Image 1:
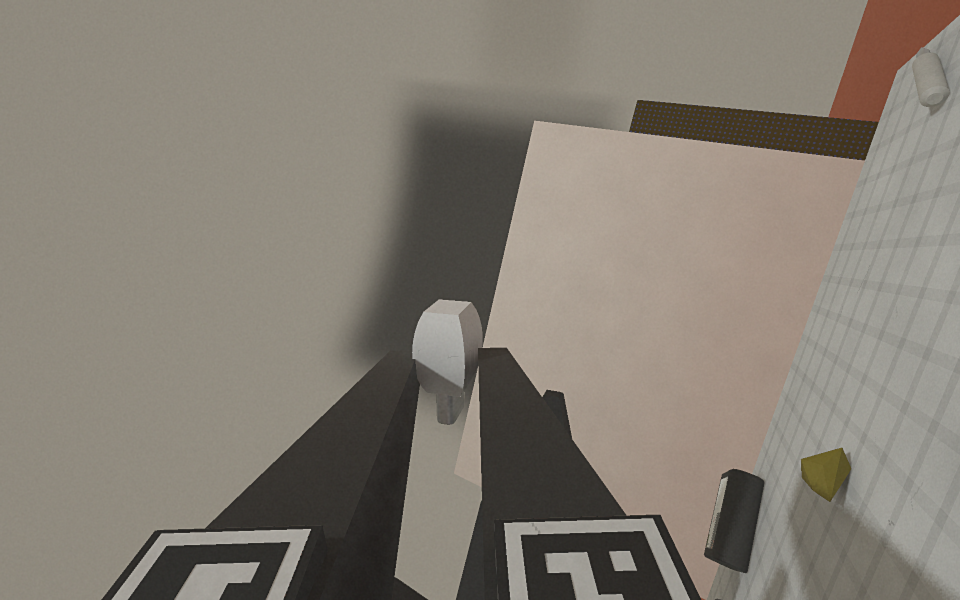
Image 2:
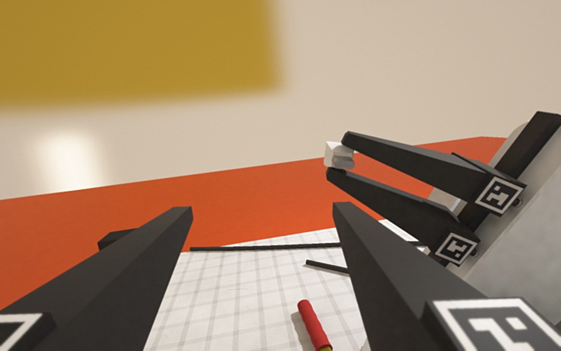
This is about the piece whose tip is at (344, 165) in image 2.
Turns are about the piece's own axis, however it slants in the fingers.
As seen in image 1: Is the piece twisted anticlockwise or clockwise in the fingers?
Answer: clockwise

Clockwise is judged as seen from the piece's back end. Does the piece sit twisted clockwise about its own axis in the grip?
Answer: yes

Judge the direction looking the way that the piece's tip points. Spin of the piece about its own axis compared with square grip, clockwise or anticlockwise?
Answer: clockwise

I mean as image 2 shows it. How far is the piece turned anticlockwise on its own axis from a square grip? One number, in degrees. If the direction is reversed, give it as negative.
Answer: 17
